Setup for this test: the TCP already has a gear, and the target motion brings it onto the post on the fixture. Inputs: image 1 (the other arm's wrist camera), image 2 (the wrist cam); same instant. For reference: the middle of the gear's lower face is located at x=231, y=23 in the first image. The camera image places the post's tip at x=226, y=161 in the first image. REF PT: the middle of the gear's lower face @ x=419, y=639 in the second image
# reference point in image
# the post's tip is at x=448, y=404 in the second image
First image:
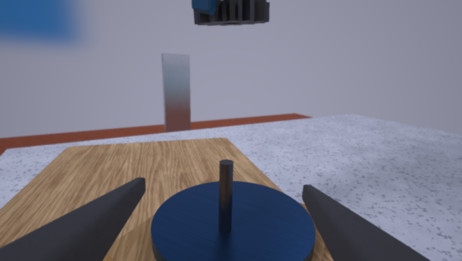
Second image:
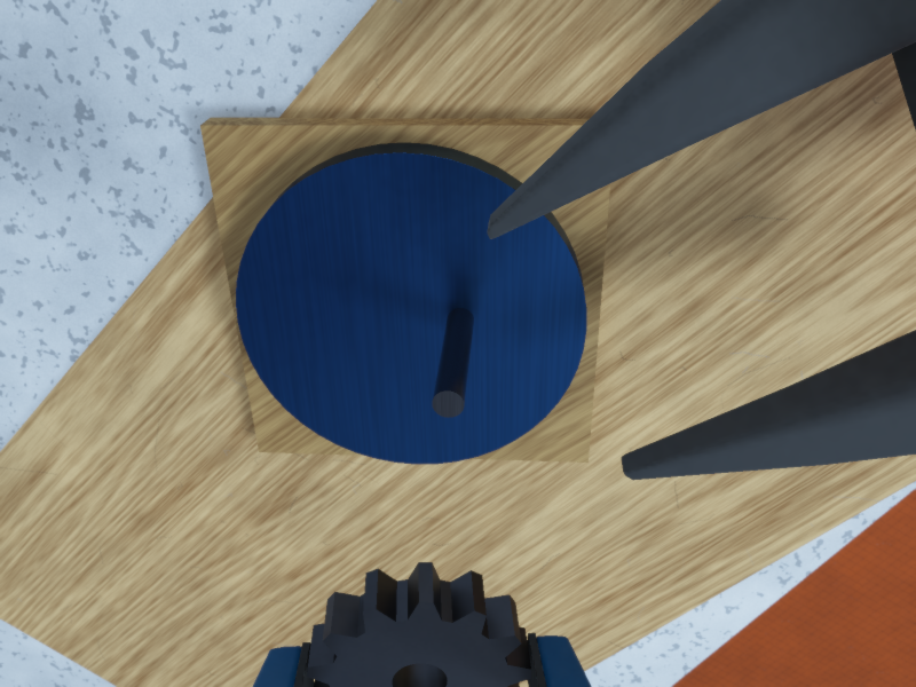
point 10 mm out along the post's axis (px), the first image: x=226, y=148
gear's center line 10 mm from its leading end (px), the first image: x=231, y=4
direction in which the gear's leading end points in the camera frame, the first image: [0.03, 0.94, 0.35]
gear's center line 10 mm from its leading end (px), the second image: x=419, y=681
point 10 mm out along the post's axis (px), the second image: x=445, y=423
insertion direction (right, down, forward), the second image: [0.07, -0.50, 0.86]
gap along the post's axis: 88.5 mm
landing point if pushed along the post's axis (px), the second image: x=453, y=398
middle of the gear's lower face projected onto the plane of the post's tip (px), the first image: x=228, y=163
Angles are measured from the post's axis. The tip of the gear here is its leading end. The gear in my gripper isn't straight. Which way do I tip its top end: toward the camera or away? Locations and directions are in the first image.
Away from the camera.
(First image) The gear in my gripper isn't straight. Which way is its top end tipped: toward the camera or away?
Toward the camera.
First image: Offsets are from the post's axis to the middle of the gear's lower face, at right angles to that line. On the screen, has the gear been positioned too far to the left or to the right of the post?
It has been positioned too far to the right.
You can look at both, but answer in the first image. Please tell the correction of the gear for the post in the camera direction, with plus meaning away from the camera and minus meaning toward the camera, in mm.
+2.5 mm
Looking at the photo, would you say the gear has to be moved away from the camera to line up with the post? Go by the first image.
Yes
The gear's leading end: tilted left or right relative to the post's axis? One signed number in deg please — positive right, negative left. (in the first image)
3
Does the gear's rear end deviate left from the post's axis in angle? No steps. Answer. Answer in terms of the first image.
yes
